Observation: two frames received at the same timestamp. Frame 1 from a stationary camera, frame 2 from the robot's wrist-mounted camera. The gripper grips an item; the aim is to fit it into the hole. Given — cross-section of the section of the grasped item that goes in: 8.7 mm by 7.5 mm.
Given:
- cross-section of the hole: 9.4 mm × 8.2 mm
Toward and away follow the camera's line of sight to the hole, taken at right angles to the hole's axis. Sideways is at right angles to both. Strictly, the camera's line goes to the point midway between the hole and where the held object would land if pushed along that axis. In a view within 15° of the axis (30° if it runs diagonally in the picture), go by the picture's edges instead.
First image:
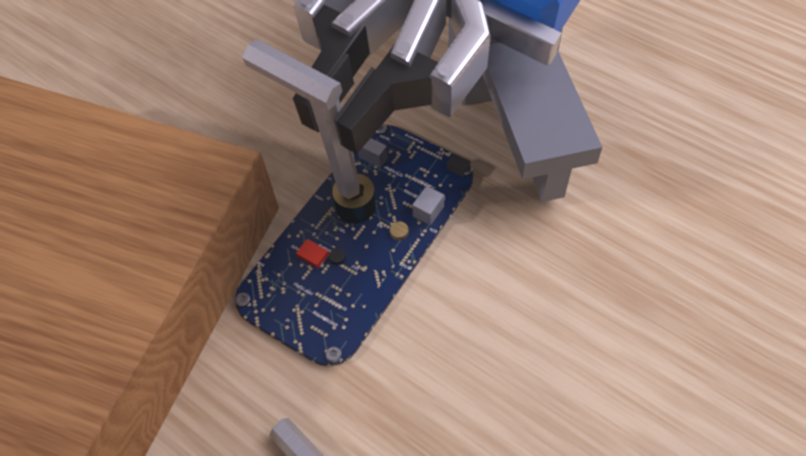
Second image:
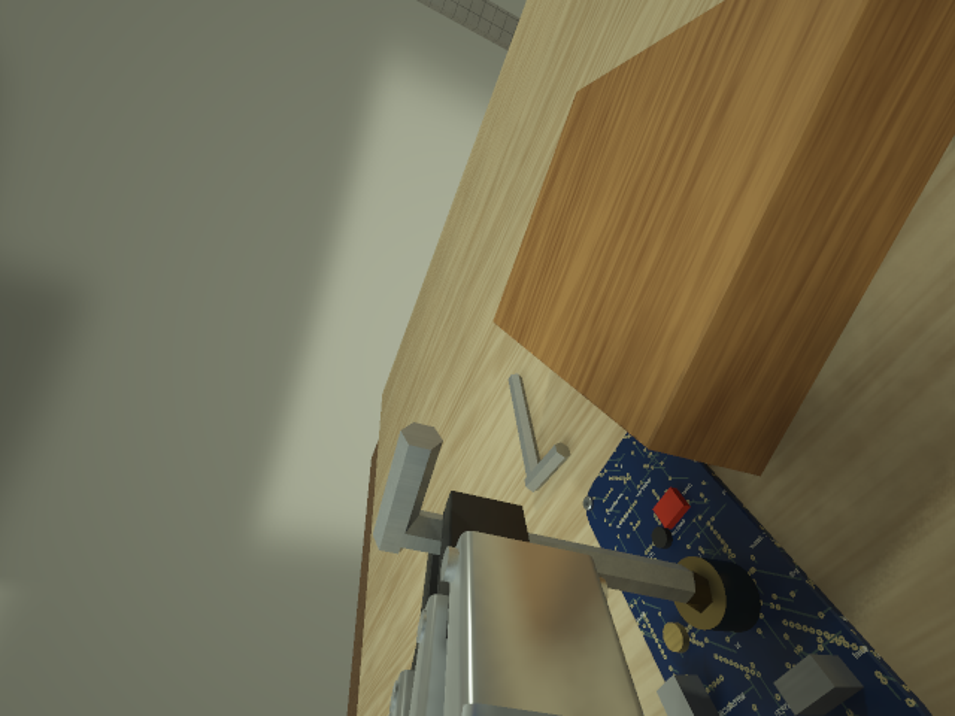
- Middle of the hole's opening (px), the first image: (353, 190)
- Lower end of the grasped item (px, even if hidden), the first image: (349, 189)
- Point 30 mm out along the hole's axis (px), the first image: (345, 142)
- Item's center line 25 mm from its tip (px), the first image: (341, 160)
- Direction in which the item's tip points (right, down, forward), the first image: [0.04, 0.35, 0.94]
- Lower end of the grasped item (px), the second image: (685, 584)
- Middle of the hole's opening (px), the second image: (696, 591)
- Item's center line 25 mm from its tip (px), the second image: (592, 565)
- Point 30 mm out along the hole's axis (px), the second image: (596, 580)
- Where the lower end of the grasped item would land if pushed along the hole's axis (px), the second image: (693, 584)
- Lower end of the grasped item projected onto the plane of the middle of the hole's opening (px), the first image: (350, 192)

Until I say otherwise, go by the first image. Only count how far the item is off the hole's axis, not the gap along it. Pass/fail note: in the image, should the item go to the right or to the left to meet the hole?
To the right

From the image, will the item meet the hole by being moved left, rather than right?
No

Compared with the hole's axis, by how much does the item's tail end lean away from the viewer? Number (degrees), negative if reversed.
-10

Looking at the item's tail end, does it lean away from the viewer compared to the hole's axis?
No

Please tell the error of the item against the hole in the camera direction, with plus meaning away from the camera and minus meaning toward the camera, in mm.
-1 mm

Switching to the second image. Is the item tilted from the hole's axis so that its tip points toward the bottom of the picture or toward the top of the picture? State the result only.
Down

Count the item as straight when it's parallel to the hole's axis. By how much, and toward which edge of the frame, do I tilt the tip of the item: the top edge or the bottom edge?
4° toward the top edge
